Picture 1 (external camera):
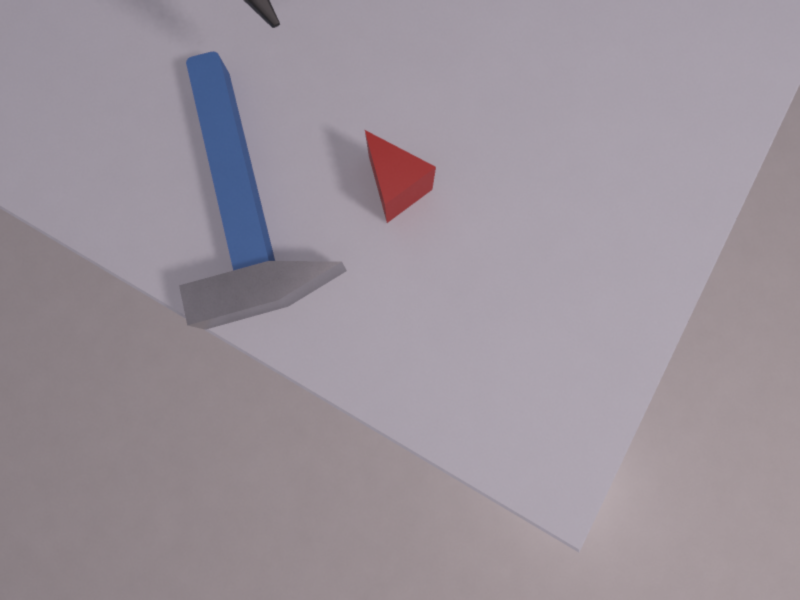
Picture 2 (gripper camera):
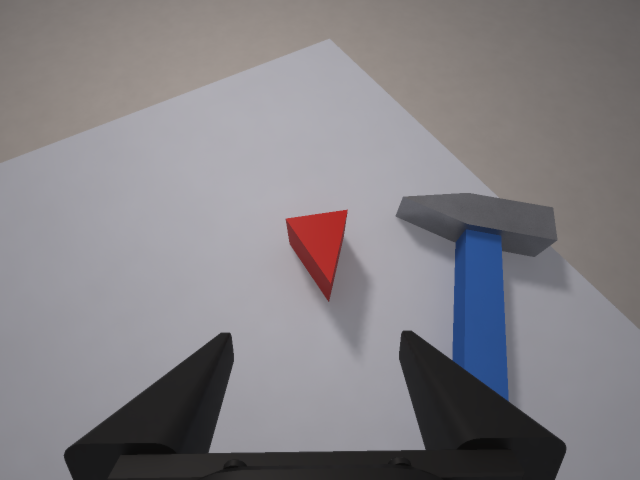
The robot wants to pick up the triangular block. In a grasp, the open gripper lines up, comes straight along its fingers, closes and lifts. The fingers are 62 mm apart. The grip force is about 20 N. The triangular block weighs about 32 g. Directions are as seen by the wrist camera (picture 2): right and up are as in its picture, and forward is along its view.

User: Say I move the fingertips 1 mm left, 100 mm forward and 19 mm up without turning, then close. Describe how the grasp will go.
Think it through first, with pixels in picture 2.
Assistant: Open fingertips: (269, 270) and (362, 269)
Their height above the table: 12 mm
Way in: clear.
The fingers overlap it by 30 mm from their tips.
Width at the pads: 18 mm
Once gripped, the pads press on it about 25° from head-on.
Weight: about 32 g
Center of mass: (320, 248)
The pads can hold that.
Answer: It's held firmly, and lifts cleanly.

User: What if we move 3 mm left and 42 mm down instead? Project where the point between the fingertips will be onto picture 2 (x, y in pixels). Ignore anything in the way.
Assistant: (308, 457)

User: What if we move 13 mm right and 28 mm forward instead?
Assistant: (345, 326)

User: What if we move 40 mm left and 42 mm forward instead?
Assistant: (237, 318)

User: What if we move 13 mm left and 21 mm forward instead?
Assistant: (286, 330)
